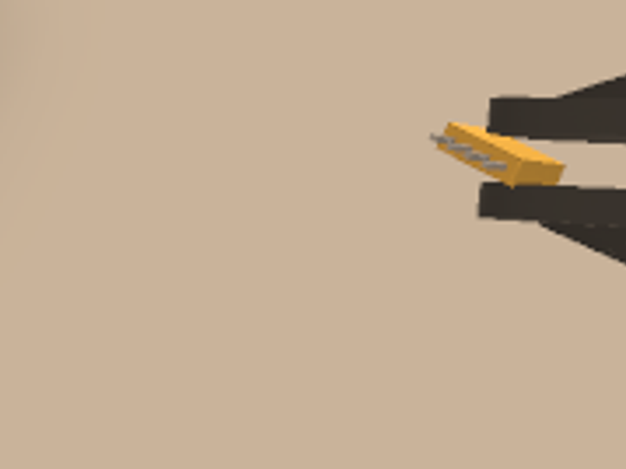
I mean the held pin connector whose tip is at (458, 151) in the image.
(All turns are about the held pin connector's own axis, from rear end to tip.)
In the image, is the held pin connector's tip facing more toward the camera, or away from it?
toward
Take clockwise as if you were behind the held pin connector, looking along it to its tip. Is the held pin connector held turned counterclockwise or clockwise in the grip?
counterclockwise
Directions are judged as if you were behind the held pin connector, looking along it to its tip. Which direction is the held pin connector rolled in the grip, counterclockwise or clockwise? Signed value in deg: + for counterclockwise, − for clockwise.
22
